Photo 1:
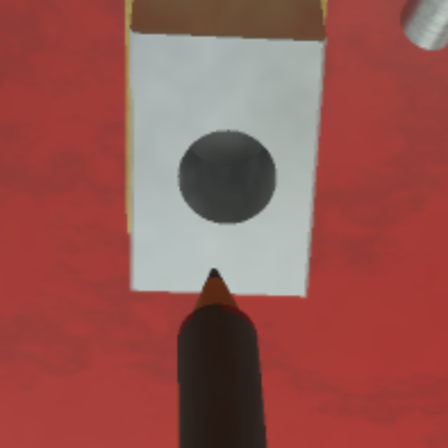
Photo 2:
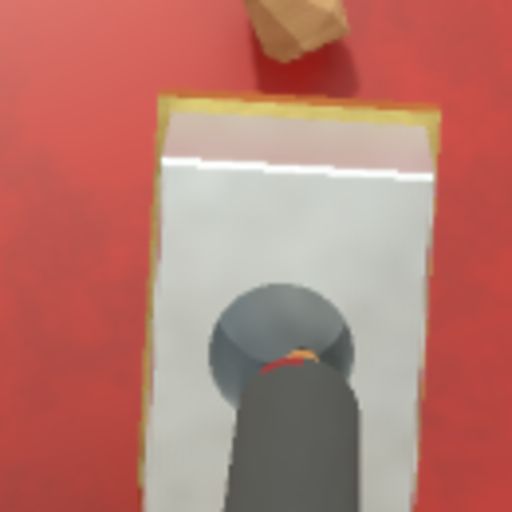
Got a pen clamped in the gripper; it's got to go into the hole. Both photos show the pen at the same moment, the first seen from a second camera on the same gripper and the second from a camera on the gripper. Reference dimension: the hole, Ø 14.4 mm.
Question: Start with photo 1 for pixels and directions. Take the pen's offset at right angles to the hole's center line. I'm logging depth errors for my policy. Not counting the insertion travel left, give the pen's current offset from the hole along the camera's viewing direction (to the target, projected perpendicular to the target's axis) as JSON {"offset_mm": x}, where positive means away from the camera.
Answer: {"offset_mm": 5.7}

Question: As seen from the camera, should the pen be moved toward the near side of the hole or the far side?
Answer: near

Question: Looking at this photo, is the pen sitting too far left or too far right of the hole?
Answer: It's sitting too far left.
